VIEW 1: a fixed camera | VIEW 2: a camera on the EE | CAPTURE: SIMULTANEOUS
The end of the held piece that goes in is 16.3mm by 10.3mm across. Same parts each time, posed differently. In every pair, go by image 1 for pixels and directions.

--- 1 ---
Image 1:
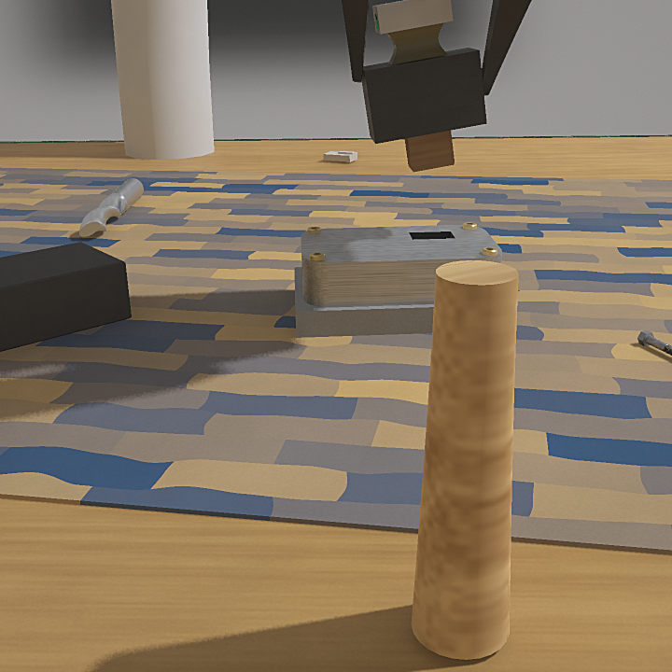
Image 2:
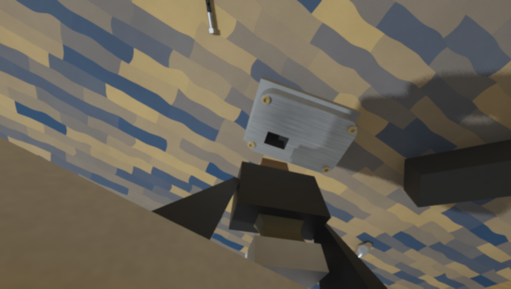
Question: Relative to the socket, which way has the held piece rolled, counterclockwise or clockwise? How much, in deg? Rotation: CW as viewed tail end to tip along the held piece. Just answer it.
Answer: counterclockwise, 1°
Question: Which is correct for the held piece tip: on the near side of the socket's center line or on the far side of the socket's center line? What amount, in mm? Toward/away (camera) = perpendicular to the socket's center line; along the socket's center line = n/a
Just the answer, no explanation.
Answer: far side, 5 mm
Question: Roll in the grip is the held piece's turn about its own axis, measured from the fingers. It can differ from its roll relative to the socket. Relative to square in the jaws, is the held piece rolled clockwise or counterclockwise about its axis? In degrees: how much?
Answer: counterclockwise, 8°
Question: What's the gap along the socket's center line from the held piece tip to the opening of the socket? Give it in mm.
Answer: 26 mm

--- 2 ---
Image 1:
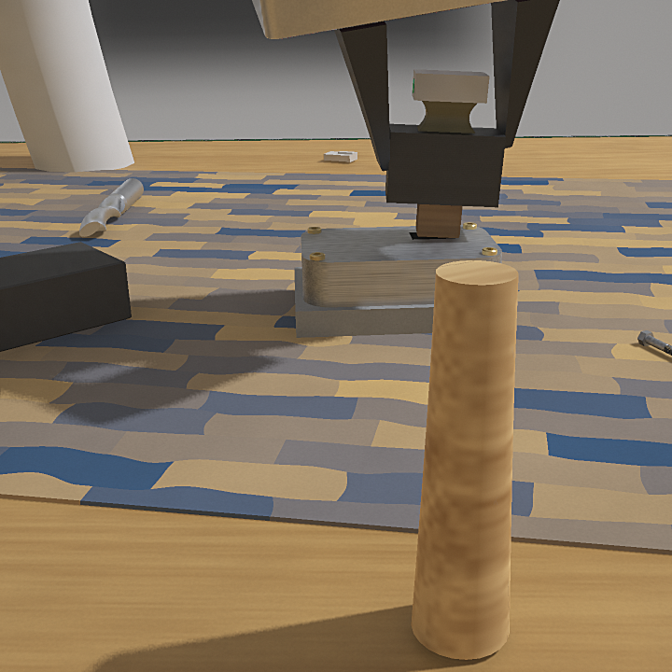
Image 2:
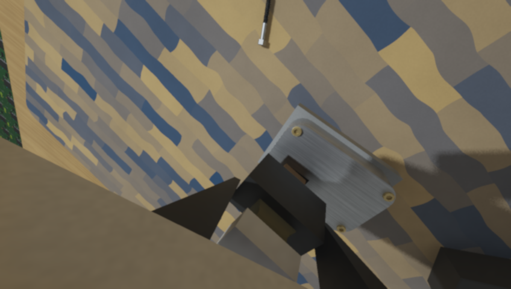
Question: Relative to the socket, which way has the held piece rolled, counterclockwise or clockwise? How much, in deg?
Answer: clockwise, 4°
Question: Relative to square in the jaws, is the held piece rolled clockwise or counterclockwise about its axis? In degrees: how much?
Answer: clockwise, 10°
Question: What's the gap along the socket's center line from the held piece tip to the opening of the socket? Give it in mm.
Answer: 1 mm

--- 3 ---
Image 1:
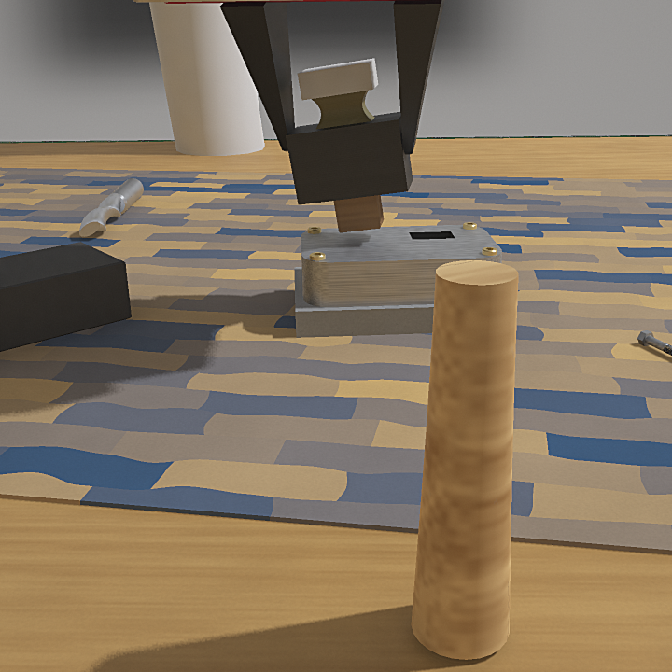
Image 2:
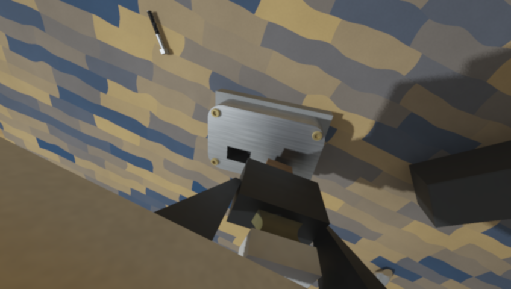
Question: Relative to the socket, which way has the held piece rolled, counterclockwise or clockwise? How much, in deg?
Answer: clockwise, 13°
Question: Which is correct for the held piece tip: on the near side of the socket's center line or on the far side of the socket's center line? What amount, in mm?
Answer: near side, 4 mm
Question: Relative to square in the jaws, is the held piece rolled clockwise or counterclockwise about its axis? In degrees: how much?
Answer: counterclockwise, 3°
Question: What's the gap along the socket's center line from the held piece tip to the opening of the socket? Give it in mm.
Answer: 4 mm

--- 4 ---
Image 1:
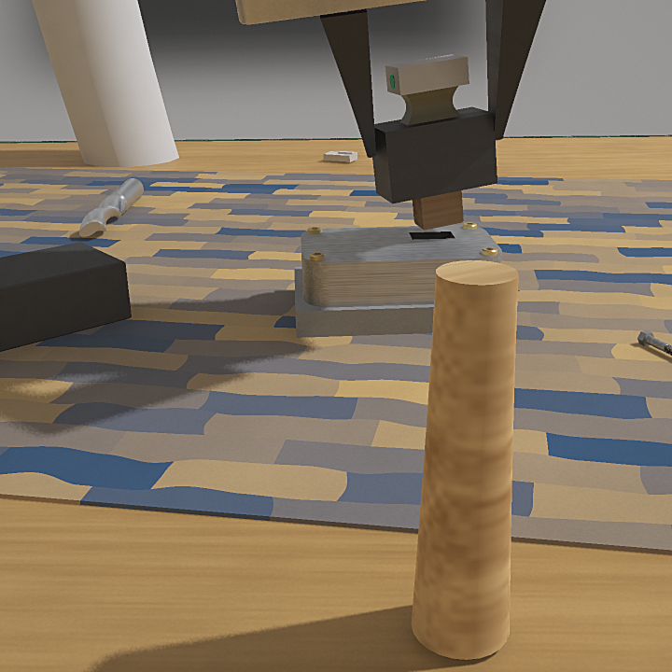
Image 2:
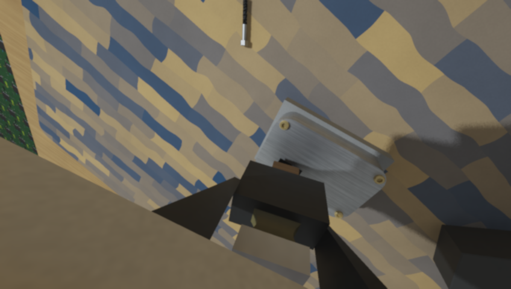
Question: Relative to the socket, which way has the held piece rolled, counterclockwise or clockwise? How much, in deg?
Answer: counterclockwise, 12°
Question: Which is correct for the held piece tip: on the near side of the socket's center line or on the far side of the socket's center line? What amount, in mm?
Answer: near side, 2 mm
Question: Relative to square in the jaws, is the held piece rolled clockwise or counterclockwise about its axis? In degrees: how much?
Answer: counterclockwise, 12°
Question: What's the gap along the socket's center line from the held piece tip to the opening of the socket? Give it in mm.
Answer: 5 mm
